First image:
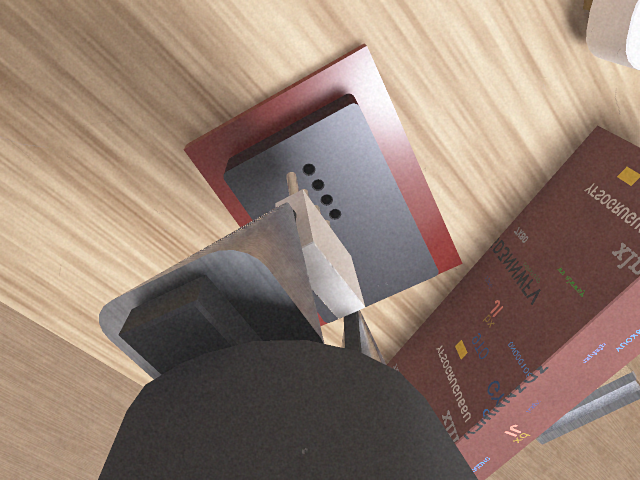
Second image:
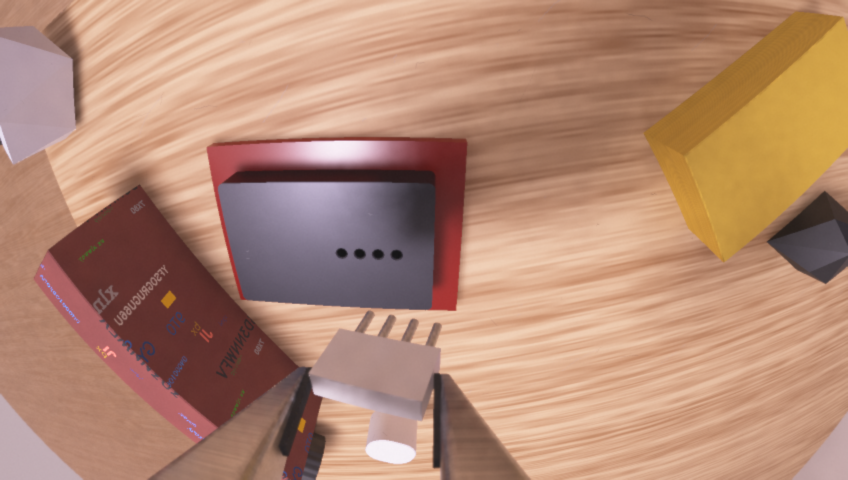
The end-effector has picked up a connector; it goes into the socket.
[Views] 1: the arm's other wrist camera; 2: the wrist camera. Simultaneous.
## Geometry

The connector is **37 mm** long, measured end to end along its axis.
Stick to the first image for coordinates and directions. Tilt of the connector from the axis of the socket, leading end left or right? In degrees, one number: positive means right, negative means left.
-4

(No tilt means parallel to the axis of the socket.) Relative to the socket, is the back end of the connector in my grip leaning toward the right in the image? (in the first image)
Yes

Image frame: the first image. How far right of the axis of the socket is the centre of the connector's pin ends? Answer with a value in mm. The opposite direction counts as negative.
-5.2

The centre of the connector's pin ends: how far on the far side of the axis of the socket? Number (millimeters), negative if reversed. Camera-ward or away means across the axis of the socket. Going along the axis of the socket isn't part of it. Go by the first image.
-17.1

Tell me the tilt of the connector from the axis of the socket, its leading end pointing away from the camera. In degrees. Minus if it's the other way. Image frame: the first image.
-13

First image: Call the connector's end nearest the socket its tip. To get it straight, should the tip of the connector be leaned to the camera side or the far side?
Lean it 13° to the far side.
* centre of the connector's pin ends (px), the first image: (309, 201)
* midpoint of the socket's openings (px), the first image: (322, 192)
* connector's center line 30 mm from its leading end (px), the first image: (323, 267)
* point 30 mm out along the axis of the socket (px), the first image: (327, 227)
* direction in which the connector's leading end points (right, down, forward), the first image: [-0.15, -0.68, 0.71]
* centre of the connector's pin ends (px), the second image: (403, 320)
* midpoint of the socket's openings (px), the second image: (368, 254)
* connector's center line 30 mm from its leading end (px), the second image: (371, 382)
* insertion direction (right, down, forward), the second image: [0.03, -0.48, 0.88]
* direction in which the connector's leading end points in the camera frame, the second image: [0.26, -0.44, 0.86]
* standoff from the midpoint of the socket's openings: 40.7 mm
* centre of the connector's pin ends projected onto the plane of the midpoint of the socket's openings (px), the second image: (410, 258)
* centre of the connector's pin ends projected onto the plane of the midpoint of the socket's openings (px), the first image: (305, 156)
